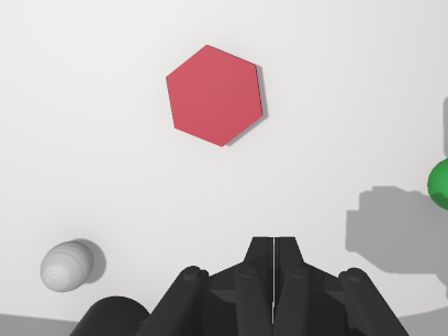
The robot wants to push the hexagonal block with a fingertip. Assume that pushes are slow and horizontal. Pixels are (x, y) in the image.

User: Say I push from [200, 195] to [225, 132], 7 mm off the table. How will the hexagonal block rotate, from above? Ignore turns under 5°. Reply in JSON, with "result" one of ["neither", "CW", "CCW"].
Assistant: {"result": "CCW"}
